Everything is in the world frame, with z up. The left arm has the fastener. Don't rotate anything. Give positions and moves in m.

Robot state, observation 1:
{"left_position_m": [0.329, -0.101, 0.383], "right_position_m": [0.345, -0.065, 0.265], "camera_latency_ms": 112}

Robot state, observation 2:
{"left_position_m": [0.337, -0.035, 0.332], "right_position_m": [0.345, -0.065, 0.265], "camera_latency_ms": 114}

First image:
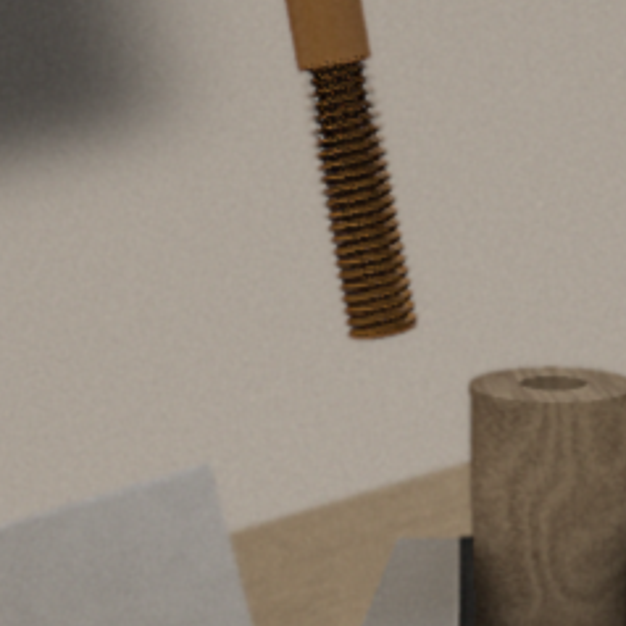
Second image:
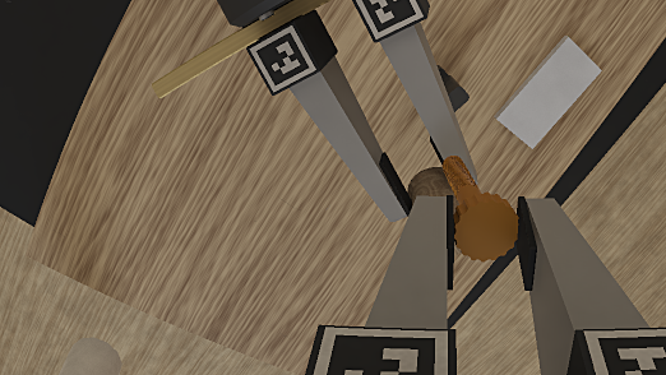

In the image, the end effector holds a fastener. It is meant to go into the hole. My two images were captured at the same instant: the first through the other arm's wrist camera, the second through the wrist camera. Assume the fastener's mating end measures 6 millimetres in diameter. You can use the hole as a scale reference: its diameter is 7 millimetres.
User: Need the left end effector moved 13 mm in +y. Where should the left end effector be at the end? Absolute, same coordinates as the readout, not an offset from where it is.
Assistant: [0.337, -0.022, 0.332]

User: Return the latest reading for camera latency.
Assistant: 114 ms
